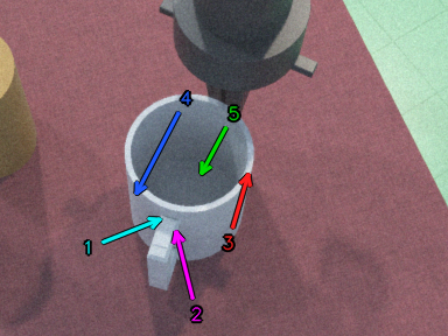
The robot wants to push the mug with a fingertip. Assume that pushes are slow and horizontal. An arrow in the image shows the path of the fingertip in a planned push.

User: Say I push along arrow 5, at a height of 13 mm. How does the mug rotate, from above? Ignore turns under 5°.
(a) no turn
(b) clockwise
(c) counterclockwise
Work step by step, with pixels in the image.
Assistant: The push goes from (225, 128) to (201, 173).
In the image, it goes mostly down.
The center of mass is at (185, 193). Projected to the push's height, it's at (184, 208).
The push's line passes through the center of mass.
Pushing down, through the center of mass, slides it with almost no turn.
Answer: a
